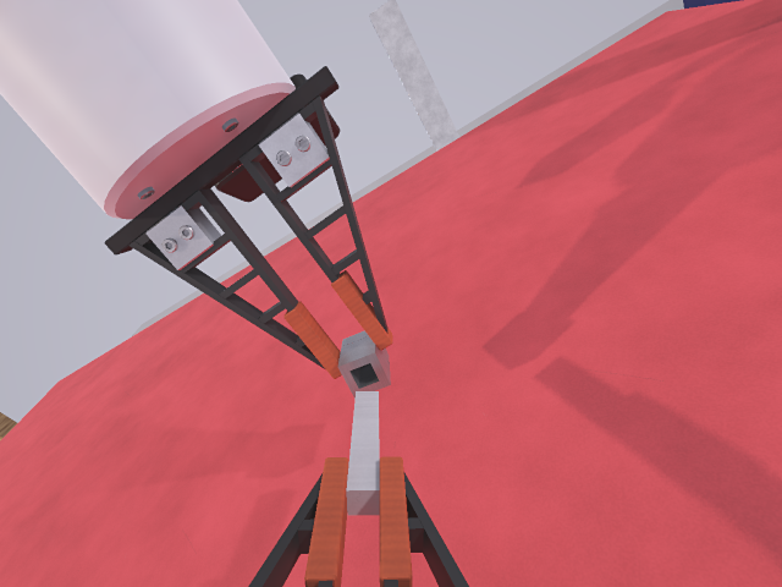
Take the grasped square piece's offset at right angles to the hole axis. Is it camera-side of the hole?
No.
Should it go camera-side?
Yes.
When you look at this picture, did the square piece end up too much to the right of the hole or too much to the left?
right
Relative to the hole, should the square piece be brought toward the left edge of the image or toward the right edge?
It should be brought toward the left edge.
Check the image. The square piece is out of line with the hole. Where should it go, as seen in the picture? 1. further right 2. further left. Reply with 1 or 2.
2
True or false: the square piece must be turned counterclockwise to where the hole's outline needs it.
True
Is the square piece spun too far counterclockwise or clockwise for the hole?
Clockwise
